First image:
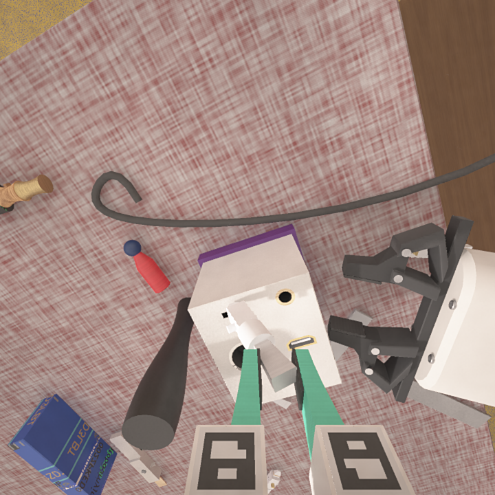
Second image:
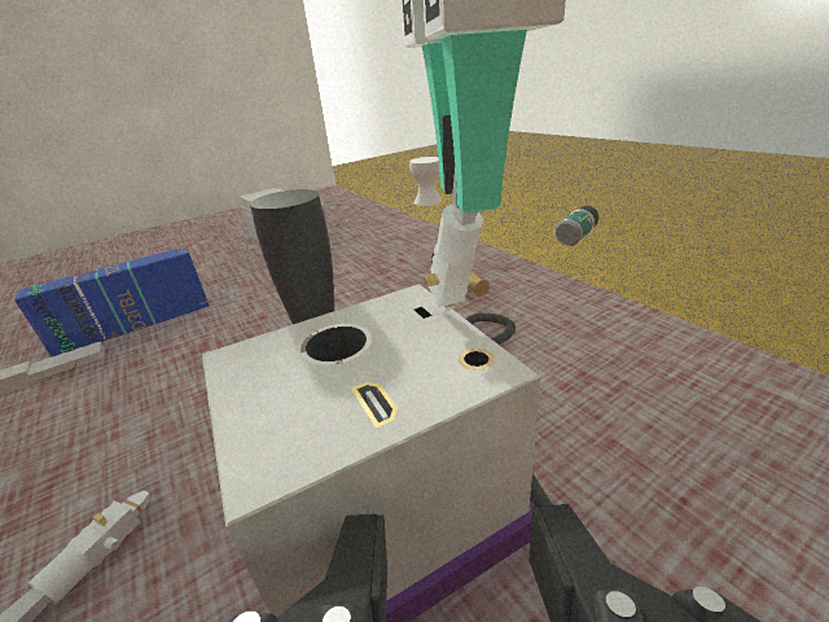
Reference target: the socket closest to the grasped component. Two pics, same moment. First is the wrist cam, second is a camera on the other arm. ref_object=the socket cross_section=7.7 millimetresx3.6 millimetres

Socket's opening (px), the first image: (229, 313)
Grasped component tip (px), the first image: (232, 304)
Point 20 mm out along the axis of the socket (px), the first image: (226, 339)
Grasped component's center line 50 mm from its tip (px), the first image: (273, 362)
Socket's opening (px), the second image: (422, 312)
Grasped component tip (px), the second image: (442, 309)
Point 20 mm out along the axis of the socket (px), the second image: (418, 259)
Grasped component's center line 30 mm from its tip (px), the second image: (457, 242)
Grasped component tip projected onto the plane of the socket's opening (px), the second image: (442, 312)
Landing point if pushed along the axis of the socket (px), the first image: (232, 303)
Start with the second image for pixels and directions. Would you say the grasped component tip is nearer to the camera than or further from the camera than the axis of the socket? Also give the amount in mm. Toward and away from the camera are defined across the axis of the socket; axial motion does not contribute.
Nearer, 1 mm
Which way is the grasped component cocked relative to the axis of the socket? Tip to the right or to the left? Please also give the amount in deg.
Left, 9°
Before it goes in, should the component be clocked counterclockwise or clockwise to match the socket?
counterclockwise
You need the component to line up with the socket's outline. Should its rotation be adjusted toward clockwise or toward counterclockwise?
It should be adjusted toward counterclockwise.
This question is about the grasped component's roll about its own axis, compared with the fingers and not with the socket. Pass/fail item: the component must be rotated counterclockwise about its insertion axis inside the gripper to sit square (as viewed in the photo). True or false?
False
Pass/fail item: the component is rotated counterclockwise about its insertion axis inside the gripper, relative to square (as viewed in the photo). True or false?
True
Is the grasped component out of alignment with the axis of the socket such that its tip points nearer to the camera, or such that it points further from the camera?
Further
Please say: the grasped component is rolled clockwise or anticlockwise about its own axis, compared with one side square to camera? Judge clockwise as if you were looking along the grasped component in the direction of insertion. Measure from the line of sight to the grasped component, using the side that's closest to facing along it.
Anticlockwise
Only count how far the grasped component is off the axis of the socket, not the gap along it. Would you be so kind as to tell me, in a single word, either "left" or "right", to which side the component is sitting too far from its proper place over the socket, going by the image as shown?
right
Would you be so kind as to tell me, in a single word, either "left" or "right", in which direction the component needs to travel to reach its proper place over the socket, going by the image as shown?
left
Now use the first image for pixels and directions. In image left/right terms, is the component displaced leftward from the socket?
No
